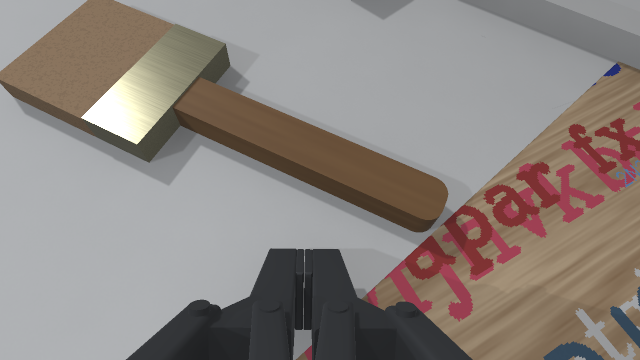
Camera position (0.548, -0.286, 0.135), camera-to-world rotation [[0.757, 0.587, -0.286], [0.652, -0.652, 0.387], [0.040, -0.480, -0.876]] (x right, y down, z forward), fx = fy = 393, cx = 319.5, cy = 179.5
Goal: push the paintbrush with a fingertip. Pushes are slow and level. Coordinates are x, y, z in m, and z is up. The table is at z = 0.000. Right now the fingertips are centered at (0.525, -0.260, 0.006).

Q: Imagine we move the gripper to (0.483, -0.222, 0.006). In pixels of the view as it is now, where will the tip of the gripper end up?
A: (288, 132)

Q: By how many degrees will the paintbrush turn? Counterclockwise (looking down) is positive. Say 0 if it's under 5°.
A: 14
